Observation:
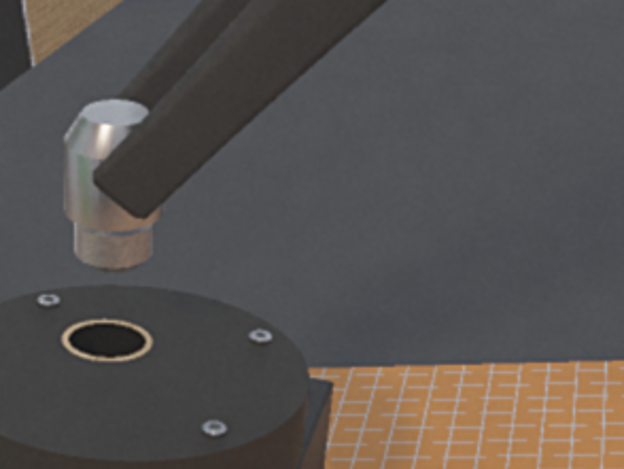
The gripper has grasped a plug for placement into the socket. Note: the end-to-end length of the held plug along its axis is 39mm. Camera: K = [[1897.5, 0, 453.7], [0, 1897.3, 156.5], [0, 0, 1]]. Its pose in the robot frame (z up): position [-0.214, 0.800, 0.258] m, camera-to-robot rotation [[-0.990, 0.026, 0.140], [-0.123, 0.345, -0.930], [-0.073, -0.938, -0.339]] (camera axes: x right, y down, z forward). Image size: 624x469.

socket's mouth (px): x=107, y=340
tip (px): x=113, y=260
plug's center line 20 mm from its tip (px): x=114, y=186
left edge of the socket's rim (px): x=68, y=338
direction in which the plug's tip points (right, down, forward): [-0.08, 0.91, 0.40]
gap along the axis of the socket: 24.7 mm
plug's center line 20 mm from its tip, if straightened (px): x=118, y=185
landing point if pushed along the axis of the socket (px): x=108, y=350
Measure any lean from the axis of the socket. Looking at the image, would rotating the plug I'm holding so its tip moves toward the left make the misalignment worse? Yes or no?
No
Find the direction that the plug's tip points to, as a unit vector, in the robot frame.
[0.16, -0.05, -0.99]
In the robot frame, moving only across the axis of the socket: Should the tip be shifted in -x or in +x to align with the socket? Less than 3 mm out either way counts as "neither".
neither
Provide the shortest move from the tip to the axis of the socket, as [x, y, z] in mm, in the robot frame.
[1.7, -5.1, 0.3]
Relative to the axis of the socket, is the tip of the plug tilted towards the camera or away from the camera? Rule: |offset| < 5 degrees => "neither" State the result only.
neither
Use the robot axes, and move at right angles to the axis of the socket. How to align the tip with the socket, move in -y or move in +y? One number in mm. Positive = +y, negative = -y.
-5.1
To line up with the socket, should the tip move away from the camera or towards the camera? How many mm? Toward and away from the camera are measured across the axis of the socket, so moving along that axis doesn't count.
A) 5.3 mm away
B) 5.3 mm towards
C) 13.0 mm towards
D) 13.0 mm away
A
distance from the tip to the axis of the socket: 5.3 mm
